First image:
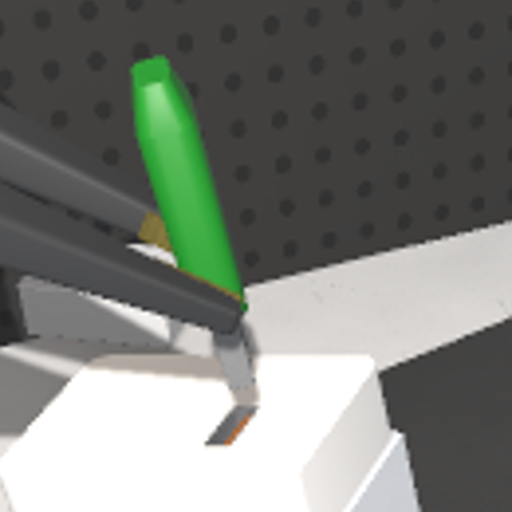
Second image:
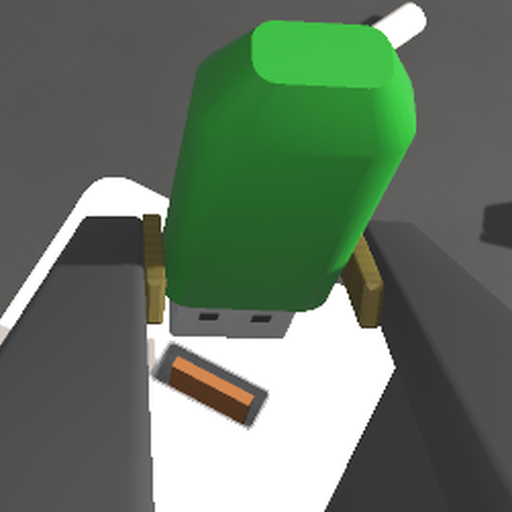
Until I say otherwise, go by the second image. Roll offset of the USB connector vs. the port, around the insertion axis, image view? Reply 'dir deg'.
ccw 28

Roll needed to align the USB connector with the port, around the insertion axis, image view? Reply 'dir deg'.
cw 28

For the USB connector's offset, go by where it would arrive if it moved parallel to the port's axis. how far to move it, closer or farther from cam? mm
closer, 3.9 mm

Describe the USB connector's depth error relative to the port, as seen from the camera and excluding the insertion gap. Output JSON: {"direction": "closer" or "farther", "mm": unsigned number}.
{"direction": "farther", "mm": 3.9}

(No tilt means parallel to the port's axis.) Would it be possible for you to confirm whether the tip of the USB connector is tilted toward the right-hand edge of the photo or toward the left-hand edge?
It is tilted toward the left-hand edge.
